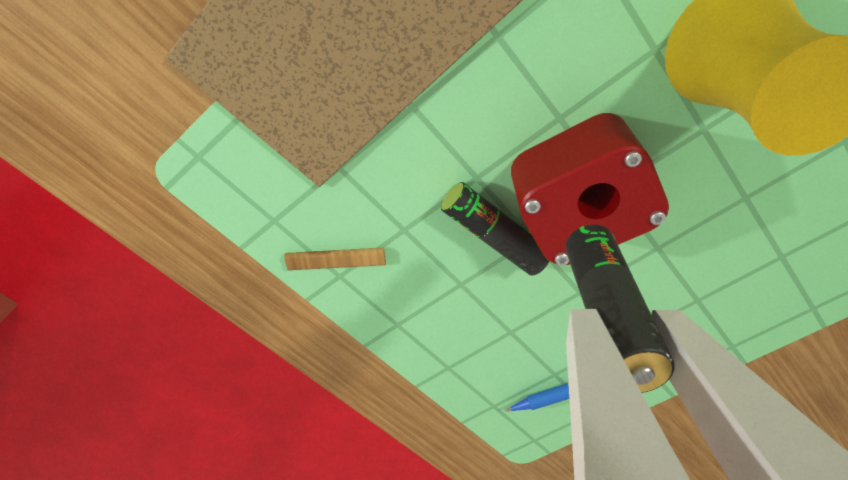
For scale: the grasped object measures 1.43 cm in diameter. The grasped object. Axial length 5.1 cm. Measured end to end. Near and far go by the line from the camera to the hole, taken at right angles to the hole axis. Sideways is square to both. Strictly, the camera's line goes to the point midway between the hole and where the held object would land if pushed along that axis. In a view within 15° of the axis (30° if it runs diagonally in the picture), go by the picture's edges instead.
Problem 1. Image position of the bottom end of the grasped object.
(589, 244)
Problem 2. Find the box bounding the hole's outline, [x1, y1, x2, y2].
[577, 183, 620, 219]
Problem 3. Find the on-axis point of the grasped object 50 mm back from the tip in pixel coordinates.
(642, 373)
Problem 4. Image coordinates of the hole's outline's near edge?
(591, 185)
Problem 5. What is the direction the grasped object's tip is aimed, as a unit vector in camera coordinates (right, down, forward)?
[0.01, -0.57, 0.82]
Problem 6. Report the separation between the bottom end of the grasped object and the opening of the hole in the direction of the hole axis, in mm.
33 mm
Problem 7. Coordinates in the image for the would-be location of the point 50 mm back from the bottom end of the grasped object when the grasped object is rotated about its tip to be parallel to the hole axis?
(642, 373)
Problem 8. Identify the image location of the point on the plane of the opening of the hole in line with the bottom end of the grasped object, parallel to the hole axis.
(566, 188)
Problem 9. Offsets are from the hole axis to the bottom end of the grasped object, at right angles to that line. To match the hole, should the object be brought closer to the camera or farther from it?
Farther
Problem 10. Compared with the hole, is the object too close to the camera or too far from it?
Too close
